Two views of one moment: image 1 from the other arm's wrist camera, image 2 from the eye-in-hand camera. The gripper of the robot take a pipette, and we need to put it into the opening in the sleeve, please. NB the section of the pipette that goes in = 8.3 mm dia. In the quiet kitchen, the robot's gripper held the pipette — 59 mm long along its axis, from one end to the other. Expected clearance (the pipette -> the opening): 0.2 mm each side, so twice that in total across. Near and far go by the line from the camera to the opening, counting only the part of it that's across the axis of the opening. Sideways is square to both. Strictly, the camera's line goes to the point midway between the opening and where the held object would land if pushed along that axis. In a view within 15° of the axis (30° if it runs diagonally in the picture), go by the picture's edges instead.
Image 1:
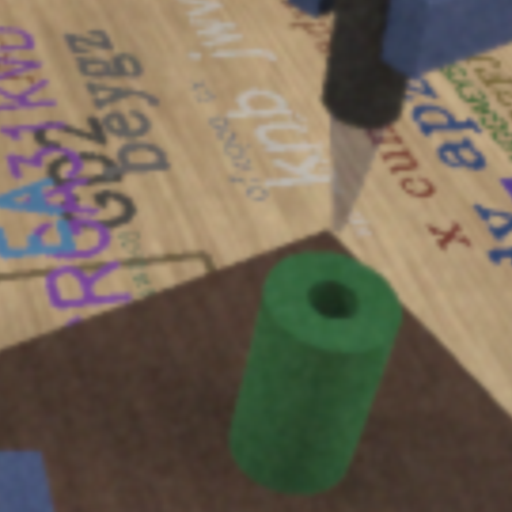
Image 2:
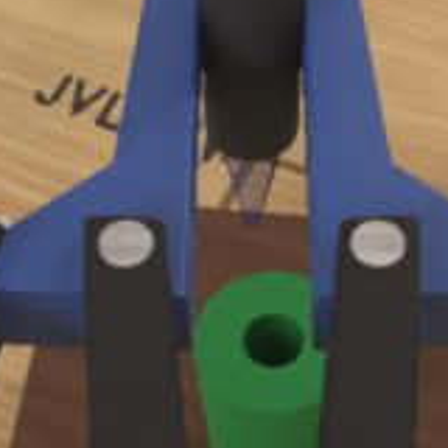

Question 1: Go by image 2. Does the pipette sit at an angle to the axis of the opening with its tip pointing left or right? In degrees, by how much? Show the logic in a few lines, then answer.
Tip at (251, 223)
30 mm back along its center line: (251, 76)
If it were straight, that would be at (242, 80)
The difference has a component of 9.5 px right
At about 9.03 px/mm, that's 9.5 / 9.03 = 1.1 mm
Its rear end leans asin(1.1 / 30) = 2° that way, so its tip points left
Final answer: 2 deg left
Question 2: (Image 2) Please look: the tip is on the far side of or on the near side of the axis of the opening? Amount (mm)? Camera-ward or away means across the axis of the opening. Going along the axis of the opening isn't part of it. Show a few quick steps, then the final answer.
Image 2: tip at (251, 223), opening at (273, 340)
Image 1: tip at (337, 229), opening at (333, 299)
Let g be the gap along the axis, d the offset away from image 2's camera, and s the offset to the right in image 2
s ≈ -2.0 mm
In image 2 it looks 15.5 mm out along the axis: 0.44 g + 0.9 d + 0.01 s = 15.5
In image 1 it looks 9.7 mm out along the axis: 0.75 g - 0.57 d + 0.34 s = 9.7
Solving: g = 19.6 mm, d = 7.6 mm
Final answer: 7.6 mm to the far side
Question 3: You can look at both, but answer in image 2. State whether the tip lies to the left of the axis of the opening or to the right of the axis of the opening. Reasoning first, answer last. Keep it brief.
Tip at (251, 223), opening at (273, 340)
Gap along the axis ≈ 19.8 mm
Pushed straight in, it lands at (256, 294)
Its miss has a component of 14.2 px left
Scale that way ≈ 7.05 px/mm
Offset = 14.2 / 7.05 = 2.0 mm
Final answer: Left
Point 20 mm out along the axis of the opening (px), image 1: (360, 201)
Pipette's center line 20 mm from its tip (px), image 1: (360, 112)
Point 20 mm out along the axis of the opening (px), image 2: (270, 271)
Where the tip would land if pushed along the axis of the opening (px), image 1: (311, 327)
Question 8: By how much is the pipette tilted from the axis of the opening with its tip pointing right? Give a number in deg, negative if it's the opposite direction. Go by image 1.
2
